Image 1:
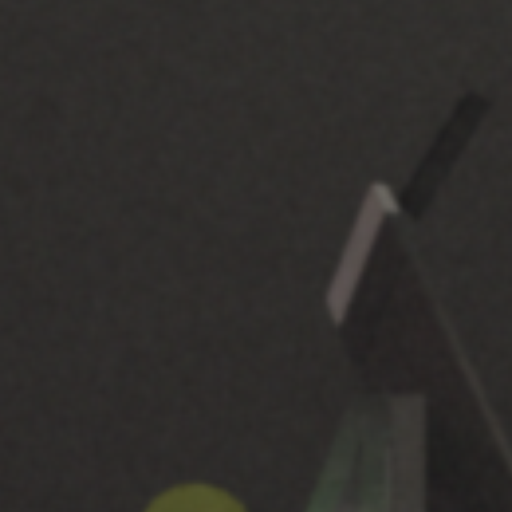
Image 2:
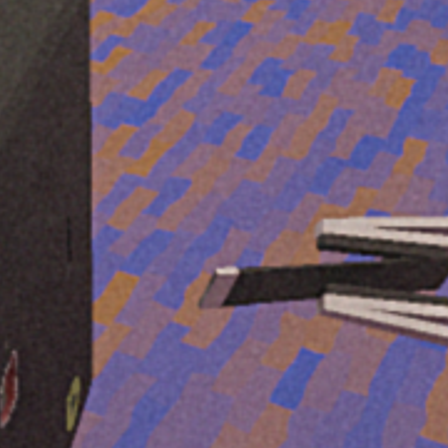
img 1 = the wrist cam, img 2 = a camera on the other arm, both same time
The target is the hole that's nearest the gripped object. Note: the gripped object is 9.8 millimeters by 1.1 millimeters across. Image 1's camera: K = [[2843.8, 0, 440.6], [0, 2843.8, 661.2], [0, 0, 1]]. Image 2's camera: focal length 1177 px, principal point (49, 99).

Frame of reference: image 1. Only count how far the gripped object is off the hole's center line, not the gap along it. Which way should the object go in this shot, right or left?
It should go right.
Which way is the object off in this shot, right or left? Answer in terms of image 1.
It's off to the left.
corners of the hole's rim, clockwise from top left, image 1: (466, 92), (487, 105), (415, 218), (395, 205)
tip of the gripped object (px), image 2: (207, 289)
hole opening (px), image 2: (69, 240)
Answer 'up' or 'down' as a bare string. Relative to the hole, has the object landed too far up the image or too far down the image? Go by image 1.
down
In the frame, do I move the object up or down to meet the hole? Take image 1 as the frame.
up
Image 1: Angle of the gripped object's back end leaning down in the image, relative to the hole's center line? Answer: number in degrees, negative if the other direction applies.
26.8
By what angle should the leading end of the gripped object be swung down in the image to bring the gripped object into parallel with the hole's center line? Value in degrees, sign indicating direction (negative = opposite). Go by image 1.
26.8
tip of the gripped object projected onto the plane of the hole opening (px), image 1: (400, 232)
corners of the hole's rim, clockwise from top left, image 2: (70, 211), (71, 261), (68, 268), (67, 217)
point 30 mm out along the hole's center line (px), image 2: (245, 263)
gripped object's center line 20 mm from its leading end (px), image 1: (421, 388)
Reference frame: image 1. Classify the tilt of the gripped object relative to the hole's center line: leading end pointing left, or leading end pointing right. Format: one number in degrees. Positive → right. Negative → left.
-20.0
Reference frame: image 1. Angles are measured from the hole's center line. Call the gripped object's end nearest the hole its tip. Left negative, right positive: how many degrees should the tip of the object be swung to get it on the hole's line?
20.0°
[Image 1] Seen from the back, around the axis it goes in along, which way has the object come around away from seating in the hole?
Counterclockwise
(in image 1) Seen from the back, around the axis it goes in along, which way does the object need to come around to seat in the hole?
Clockwise
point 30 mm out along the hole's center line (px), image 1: (390, 158)
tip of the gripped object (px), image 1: (356, 243)
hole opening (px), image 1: (441, 155)
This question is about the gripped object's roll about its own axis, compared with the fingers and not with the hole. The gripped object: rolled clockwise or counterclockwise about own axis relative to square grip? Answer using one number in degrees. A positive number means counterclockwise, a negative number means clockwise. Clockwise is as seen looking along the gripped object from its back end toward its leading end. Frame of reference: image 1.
-25.0
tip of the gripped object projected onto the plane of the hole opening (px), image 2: (70, 270)
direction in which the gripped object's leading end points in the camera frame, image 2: [-0.94, 0.00, -0.35]
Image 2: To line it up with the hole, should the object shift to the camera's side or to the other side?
the camera's side
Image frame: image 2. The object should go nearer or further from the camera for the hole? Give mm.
Nearer, 5 mm.
